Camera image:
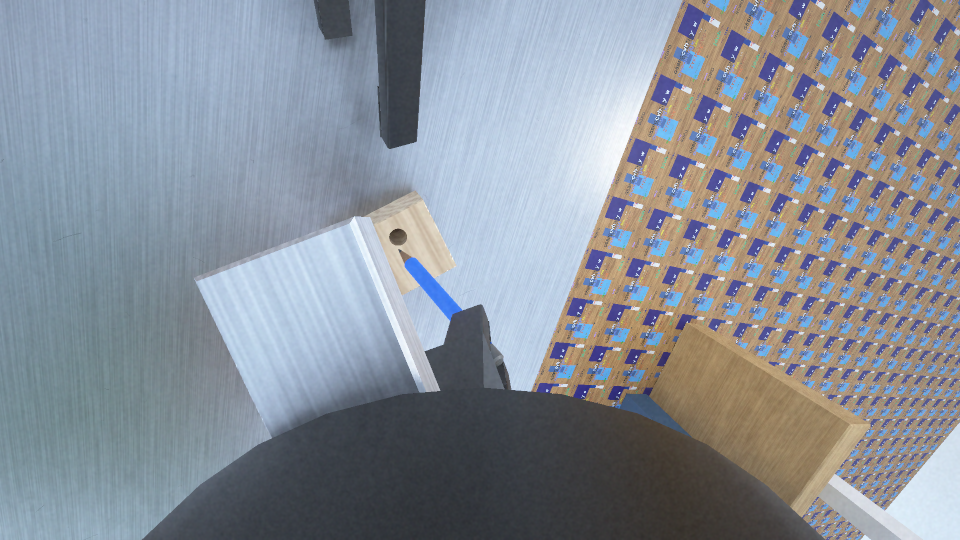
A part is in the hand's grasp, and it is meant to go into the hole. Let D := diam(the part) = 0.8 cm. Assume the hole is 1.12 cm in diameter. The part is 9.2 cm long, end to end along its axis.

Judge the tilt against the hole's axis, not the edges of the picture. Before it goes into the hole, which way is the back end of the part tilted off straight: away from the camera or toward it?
The back end is tilted 22° away from the camera.
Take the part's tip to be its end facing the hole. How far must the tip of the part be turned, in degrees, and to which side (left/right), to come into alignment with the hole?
14 degrees, right
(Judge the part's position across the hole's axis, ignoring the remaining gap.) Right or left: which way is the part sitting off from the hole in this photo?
left
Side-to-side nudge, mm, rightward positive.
2 mm
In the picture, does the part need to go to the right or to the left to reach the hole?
It needs to go to the right.
